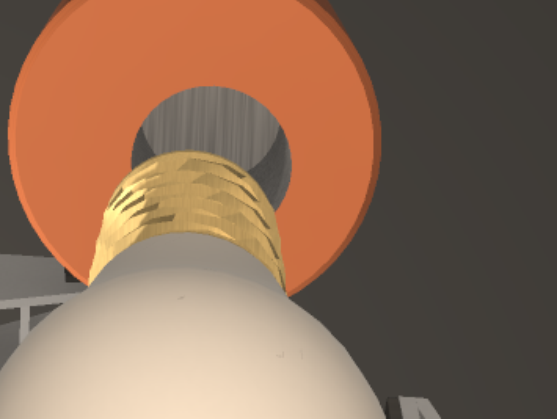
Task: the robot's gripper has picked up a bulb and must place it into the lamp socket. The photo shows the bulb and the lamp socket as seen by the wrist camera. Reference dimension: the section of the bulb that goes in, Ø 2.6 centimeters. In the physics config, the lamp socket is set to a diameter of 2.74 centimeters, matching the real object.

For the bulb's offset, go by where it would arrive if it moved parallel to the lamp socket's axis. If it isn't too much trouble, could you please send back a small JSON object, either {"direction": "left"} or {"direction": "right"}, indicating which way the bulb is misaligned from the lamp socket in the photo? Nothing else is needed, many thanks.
{"direction": "left"}

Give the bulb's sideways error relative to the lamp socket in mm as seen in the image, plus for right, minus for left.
-3 mm

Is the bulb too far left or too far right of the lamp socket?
left

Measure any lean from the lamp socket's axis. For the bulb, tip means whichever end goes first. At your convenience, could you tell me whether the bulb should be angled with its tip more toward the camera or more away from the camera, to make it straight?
Away

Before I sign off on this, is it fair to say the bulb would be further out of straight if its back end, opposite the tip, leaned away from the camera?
Yes
